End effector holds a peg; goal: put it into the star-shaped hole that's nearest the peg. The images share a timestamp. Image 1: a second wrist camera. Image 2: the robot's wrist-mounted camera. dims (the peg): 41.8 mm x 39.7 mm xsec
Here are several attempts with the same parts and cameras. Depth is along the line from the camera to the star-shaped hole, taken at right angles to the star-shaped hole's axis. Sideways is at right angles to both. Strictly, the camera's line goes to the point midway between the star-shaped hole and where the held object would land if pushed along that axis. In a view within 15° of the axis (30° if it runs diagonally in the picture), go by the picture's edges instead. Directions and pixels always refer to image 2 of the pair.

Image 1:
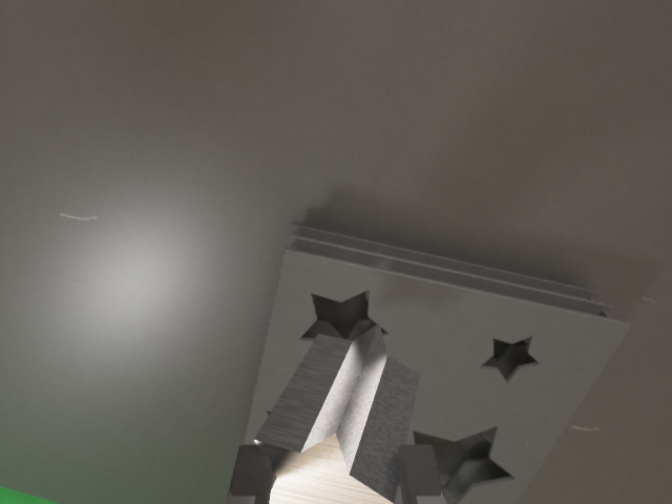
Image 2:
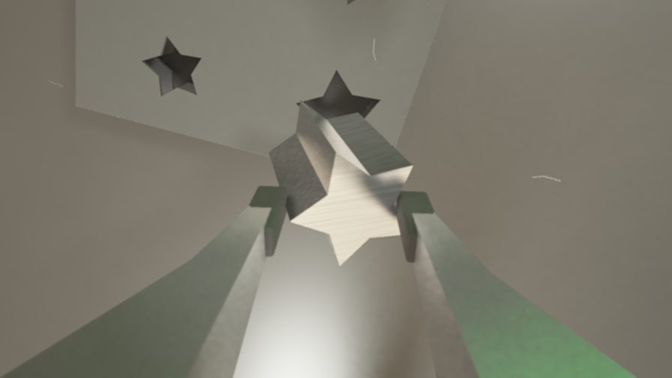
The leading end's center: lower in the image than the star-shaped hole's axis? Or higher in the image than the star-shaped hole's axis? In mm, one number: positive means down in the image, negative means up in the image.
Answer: 5

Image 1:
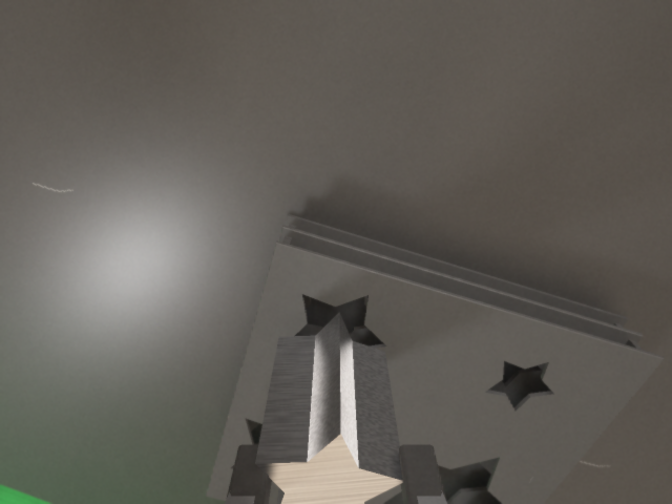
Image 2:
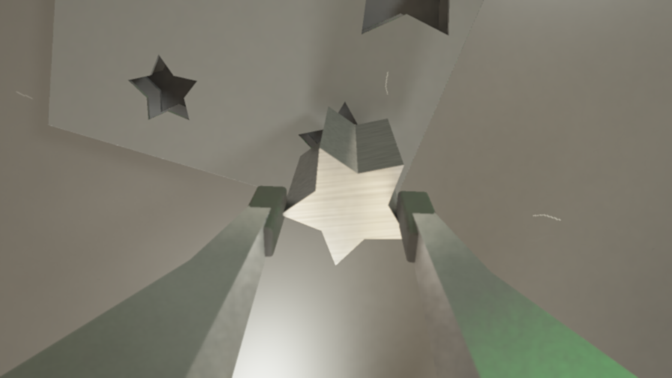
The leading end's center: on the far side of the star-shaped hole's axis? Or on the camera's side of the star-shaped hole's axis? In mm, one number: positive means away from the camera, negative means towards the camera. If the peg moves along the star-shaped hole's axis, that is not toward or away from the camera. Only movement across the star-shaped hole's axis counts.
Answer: -3

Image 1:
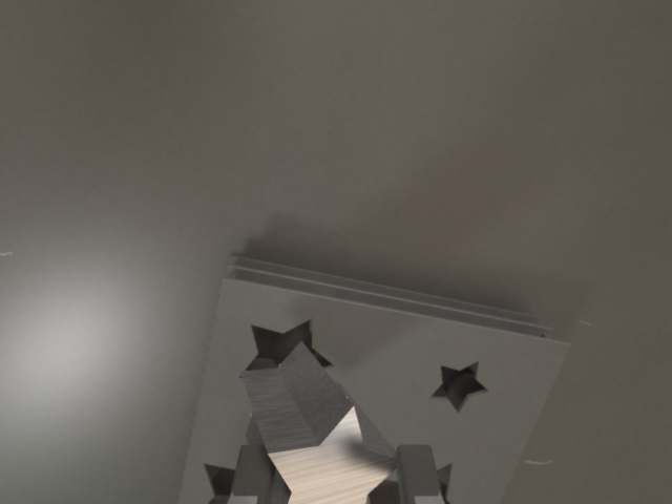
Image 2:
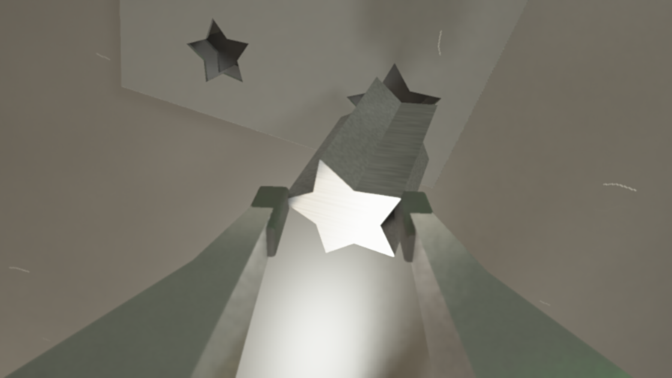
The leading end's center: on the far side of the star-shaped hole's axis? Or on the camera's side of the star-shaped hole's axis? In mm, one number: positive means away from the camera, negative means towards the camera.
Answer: -3

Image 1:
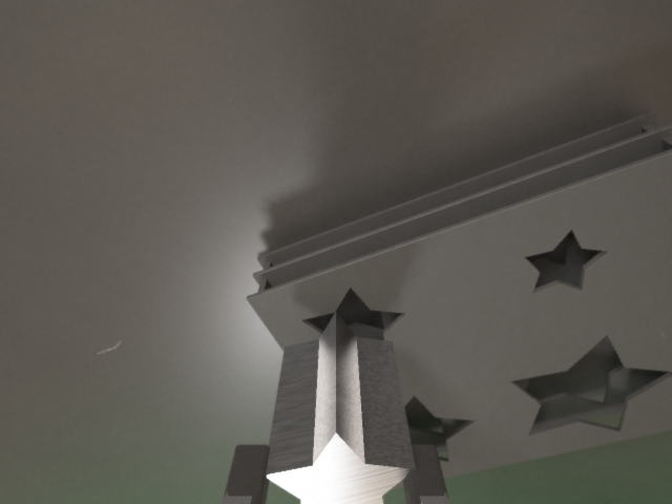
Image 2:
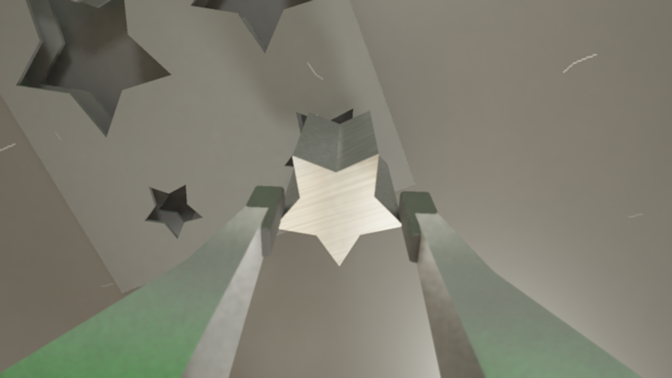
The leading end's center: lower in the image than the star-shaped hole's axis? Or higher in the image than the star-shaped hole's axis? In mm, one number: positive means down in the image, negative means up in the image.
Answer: -2

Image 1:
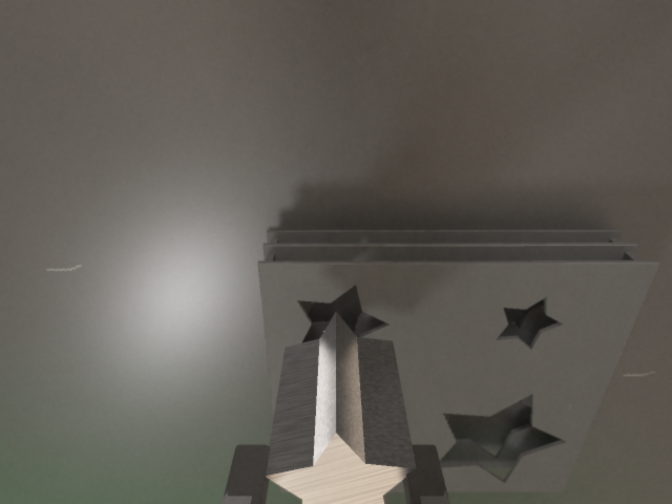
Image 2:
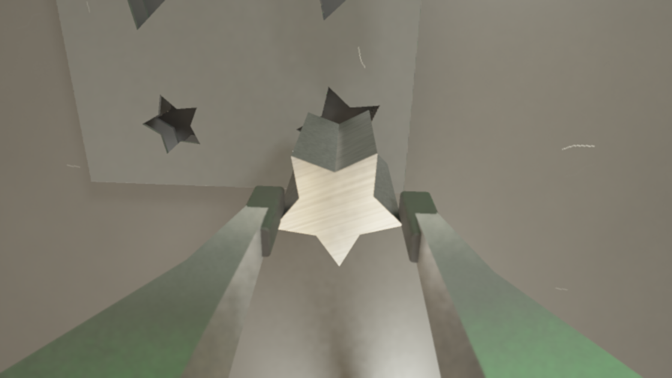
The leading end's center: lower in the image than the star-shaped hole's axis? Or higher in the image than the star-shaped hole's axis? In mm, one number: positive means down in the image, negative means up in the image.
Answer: 3

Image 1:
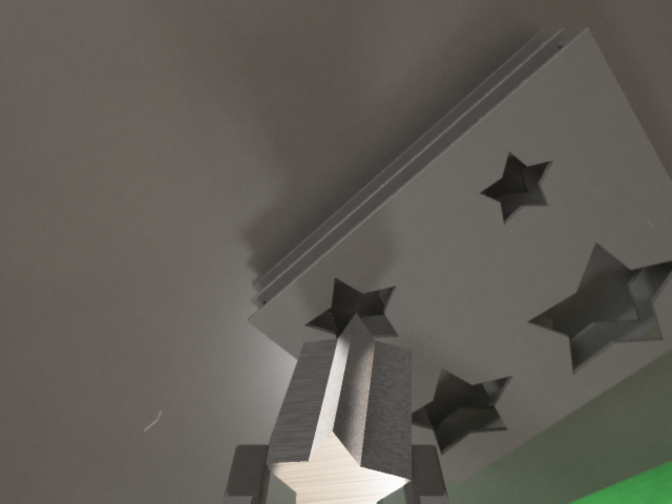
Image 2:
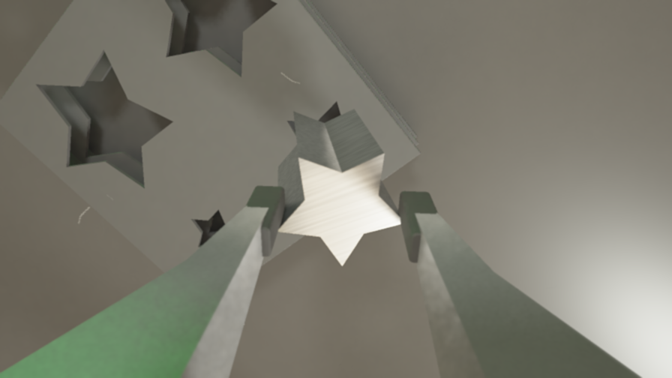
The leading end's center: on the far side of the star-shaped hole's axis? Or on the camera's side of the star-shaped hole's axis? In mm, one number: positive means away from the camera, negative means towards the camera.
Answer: -5
